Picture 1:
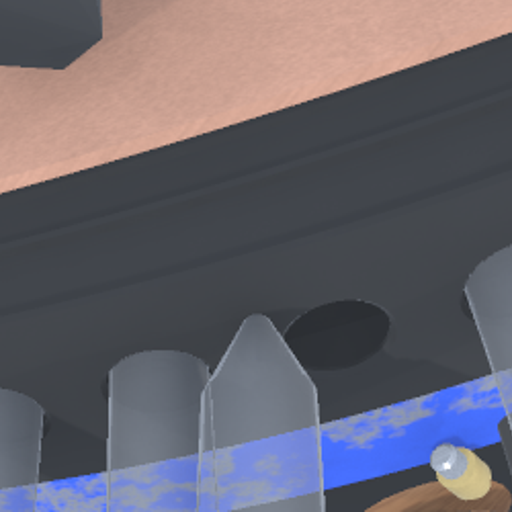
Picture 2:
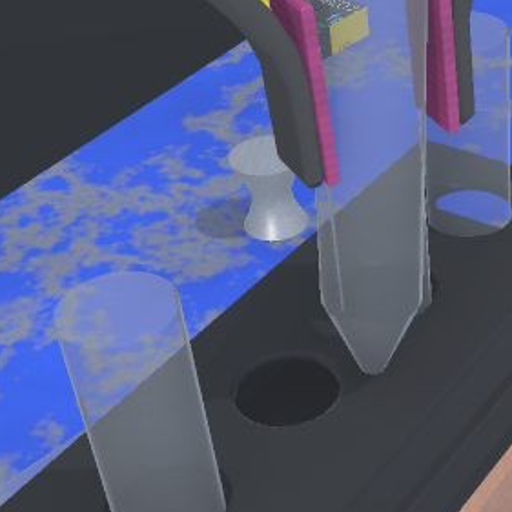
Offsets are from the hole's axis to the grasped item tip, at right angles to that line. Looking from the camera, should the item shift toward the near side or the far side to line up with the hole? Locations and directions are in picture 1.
Far side
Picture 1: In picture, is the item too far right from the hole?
No
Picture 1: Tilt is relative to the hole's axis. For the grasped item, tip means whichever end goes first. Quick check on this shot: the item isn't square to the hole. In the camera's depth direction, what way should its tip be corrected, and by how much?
Toward the camera, 2°
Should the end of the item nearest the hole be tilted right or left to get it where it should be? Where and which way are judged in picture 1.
left
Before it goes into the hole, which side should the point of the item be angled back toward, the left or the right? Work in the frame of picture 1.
It should be angled back toward the left.
